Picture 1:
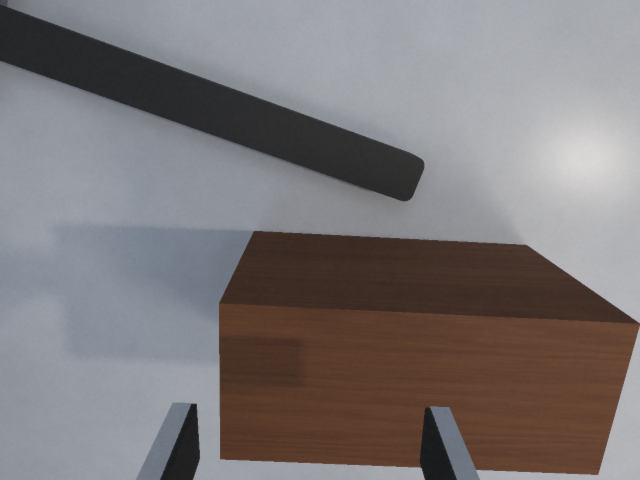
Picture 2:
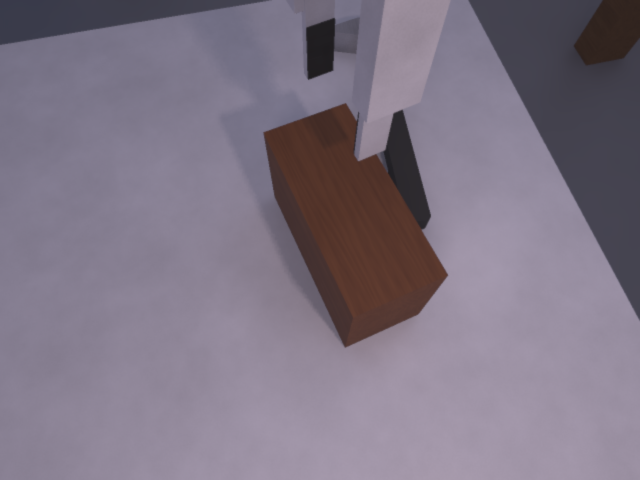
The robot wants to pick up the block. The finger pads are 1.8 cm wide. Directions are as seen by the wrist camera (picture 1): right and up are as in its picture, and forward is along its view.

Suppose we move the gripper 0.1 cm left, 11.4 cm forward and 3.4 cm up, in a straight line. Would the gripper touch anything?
Yes

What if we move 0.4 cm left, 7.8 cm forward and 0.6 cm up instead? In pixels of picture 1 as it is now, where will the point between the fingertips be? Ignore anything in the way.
(305, 345)

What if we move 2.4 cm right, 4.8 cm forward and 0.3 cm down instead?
(376, 388)

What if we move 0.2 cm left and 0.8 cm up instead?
(304, 404)

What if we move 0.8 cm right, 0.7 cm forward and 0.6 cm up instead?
(339, 403)

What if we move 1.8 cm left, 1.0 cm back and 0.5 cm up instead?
(240, 430)

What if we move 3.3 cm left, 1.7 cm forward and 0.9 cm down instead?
(205, 439)
